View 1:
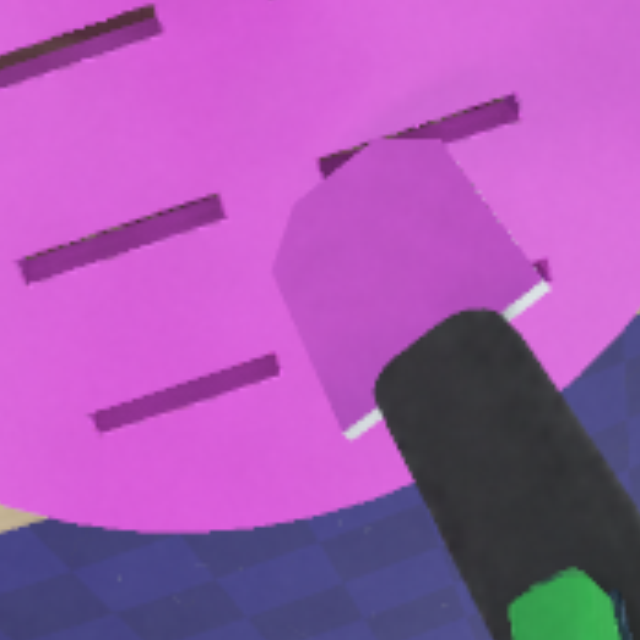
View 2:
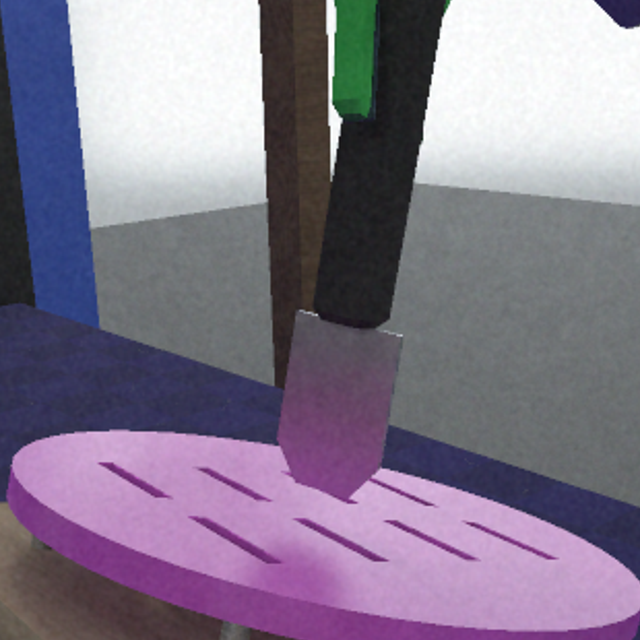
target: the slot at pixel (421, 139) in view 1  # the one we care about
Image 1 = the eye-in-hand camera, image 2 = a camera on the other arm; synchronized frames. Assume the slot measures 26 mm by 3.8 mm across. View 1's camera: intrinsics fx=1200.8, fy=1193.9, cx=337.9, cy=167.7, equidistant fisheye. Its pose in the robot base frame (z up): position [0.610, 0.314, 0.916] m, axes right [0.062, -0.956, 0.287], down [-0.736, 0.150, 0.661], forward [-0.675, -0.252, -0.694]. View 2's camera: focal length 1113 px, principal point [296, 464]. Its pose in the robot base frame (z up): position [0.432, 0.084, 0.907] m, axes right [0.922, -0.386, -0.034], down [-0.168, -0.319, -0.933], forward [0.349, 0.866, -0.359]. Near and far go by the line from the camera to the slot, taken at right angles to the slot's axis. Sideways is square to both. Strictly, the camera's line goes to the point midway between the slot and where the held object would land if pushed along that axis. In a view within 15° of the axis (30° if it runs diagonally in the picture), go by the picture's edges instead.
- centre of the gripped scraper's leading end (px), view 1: [336, 173]
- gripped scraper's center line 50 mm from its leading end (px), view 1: [509, 470]
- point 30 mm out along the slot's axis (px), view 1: [505, 260]
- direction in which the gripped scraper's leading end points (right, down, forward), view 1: [-0.29, -0.50, 0.82]
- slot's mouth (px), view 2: [339, 539]
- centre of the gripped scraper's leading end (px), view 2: [321, 490]
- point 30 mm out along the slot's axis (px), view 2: [372, 391]
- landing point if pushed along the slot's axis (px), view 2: [314, 520]
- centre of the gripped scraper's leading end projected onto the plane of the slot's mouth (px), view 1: [324, 149]

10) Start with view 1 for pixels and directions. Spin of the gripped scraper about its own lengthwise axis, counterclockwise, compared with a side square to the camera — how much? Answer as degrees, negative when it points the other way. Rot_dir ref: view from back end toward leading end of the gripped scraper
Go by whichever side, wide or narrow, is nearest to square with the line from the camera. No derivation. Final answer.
11

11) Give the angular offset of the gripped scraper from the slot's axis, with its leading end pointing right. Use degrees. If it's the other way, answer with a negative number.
-1

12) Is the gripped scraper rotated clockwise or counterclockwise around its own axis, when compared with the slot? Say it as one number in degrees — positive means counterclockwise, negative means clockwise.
23

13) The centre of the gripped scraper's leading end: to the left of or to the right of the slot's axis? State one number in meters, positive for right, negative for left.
-0.0108

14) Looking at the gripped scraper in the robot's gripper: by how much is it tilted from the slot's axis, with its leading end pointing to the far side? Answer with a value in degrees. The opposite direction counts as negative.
-6

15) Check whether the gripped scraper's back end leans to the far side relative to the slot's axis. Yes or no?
yes

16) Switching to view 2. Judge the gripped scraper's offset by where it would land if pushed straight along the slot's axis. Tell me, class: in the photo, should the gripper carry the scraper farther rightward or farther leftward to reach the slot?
It should carry it farther rightward.

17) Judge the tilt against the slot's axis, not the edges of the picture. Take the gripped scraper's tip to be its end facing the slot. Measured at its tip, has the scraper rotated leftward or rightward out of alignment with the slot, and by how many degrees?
Rightward, 3°

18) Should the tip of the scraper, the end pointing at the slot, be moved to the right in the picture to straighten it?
No
